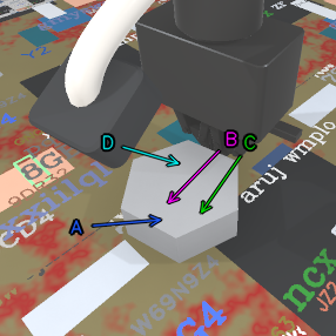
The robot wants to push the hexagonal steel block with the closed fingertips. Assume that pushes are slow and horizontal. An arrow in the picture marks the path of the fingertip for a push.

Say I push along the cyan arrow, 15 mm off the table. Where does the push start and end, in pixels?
From (122, 147) to (177, 163)

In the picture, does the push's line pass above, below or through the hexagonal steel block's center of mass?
Above it

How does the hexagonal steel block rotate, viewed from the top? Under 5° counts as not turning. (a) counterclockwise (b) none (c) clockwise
c
